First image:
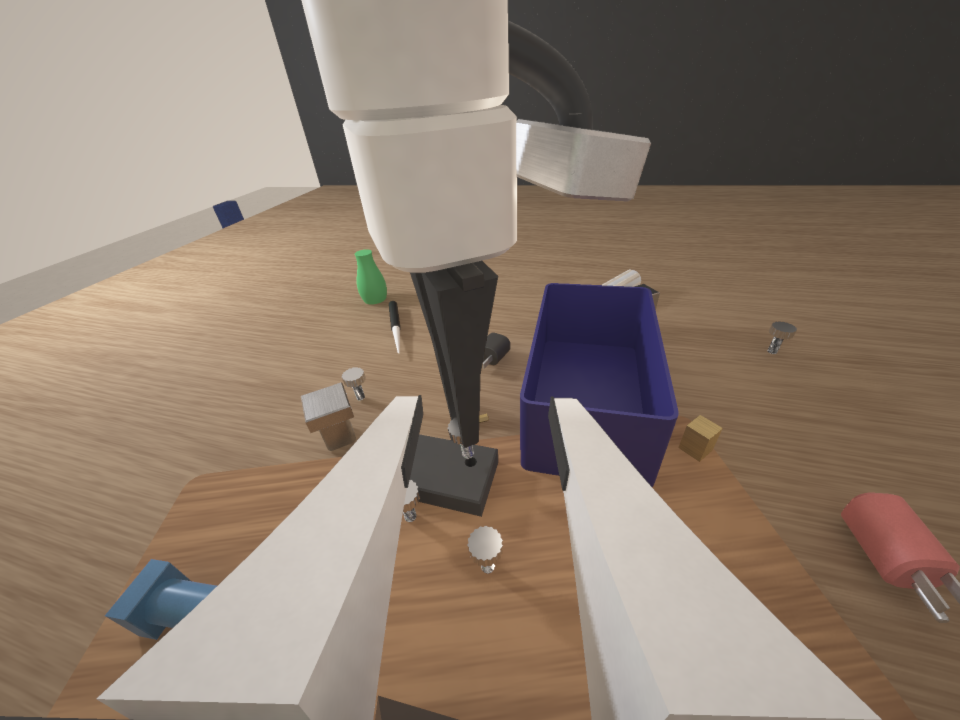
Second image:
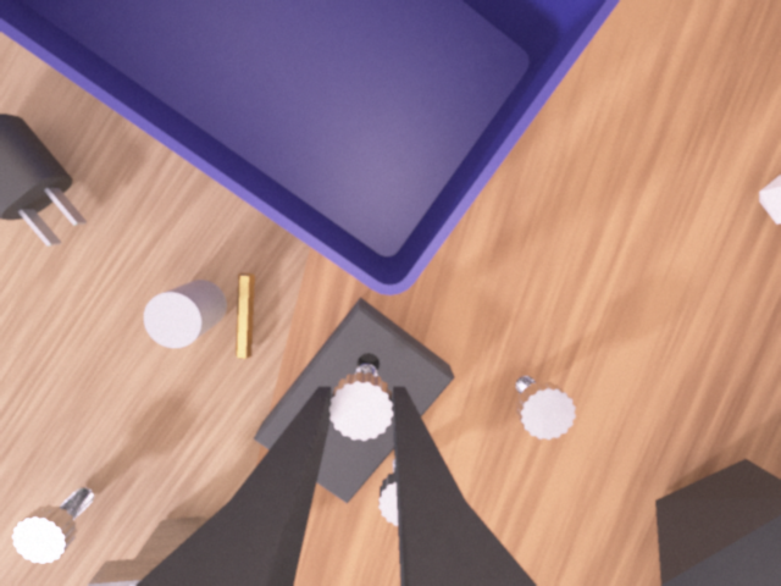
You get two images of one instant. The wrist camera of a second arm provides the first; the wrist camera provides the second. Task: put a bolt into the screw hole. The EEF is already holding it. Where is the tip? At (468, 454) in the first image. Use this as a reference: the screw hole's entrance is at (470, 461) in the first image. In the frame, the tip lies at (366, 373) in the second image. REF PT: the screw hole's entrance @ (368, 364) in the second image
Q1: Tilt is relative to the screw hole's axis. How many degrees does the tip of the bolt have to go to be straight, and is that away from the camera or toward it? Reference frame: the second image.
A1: 3°, away from the camera

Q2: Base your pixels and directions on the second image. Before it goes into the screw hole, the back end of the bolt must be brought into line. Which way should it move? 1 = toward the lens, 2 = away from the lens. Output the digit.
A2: 1

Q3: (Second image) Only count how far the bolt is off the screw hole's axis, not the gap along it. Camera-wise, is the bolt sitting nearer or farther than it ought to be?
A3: farther

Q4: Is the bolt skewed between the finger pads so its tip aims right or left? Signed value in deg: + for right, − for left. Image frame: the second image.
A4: 1
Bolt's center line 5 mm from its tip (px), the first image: (467, 449)
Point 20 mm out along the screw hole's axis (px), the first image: (468, 443)
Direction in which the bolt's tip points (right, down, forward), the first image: [0.12, 0.79, 0.60]
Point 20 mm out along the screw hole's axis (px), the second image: (366, 383)
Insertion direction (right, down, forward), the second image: [0.00, -0.20, 0.98]
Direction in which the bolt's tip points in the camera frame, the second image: [0.03, -0.25, 0.97]
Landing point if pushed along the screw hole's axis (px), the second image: (367, 366)
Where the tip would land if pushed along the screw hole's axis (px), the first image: (469, 461)
